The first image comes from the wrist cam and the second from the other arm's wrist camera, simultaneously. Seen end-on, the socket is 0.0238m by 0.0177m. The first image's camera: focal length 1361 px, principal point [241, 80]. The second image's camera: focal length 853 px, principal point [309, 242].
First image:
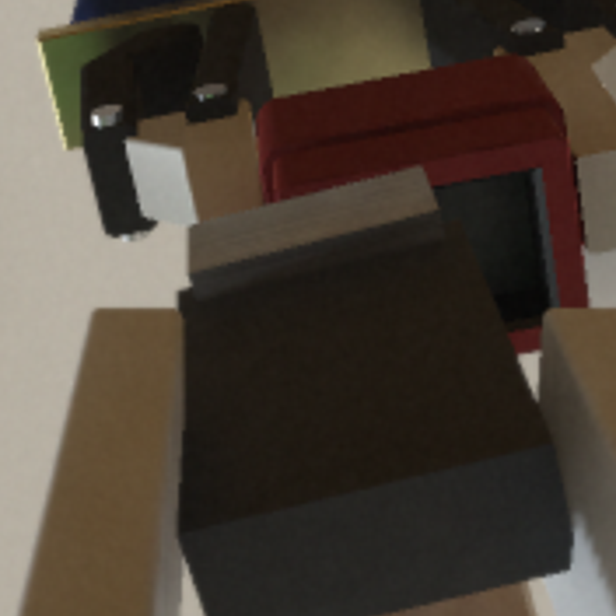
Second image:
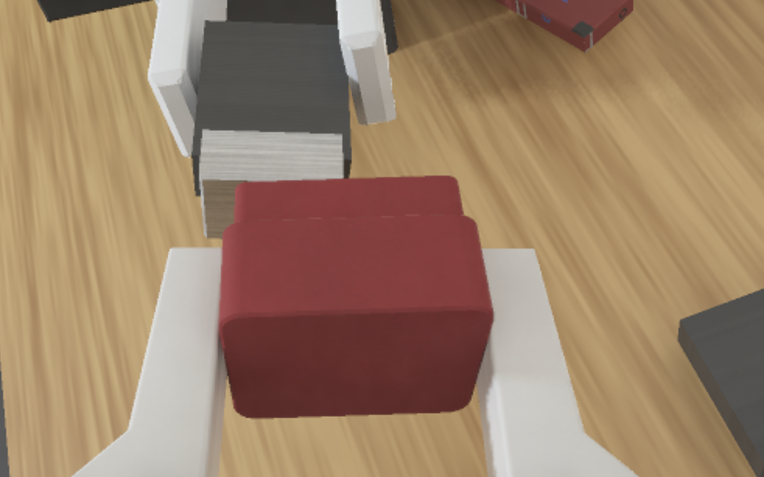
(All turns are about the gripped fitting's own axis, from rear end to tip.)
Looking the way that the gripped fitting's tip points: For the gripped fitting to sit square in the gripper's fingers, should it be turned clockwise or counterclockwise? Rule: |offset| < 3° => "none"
clockwise

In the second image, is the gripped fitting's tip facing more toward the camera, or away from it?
toward

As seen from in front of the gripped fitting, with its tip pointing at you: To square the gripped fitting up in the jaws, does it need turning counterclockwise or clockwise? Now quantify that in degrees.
counterclockwise, 15°
